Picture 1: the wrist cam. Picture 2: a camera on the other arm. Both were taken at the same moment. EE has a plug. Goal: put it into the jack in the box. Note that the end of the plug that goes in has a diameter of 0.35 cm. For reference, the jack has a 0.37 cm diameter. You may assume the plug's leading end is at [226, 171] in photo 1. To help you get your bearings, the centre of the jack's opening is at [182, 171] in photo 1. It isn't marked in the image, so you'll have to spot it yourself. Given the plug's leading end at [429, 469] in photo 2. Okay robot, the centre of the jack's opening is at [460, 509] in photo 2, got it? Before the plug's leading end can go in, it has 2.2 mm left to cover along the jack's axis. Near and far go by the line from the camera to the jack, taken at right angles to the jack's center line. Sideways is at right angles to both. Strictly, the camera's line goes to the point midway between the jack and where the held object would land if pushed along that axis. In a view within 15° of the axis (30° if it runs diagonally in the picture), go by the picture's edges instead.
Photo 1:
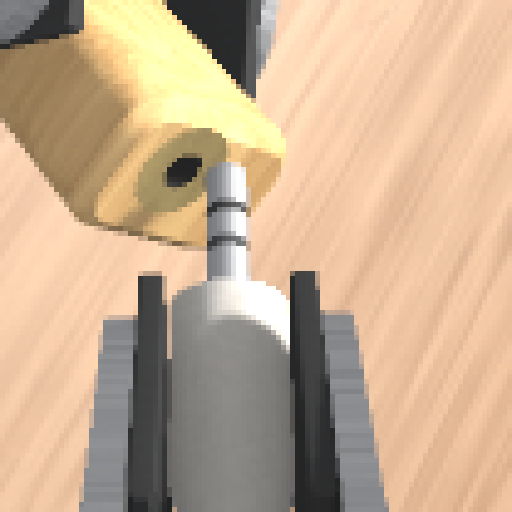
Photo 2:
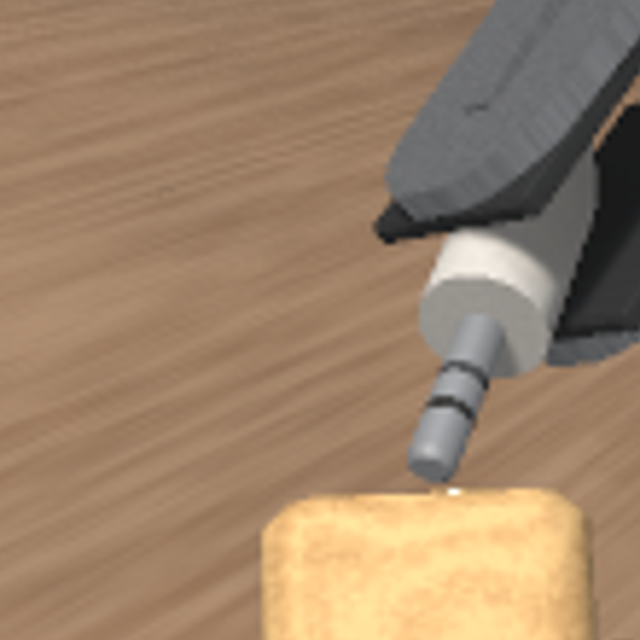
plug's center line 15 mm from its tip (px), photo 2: [486, 319]
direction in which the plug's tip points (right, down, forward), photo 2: [-0.26, 0.74, -0.62]
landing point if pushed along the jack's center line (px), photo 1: [212, 155]
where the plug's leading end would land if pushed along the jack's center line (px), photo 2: [430, 501]
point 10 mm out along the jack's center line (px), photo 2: [453, 367]
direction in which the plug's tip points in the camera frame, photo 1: [-0.01, -0.81, 0.59]
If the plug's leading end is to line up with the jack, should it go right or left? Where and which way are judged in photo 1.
left
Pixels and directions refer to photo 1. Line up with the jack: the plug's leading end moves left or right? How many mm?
2.8 mm left
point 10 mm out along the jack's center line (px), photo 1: [246, 247]
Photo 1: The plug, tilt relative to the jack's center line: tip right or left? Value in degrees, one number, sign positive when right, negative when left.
30
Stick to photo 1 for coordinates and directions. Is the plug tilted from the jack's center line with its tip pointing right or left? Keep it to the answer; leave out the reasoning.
right
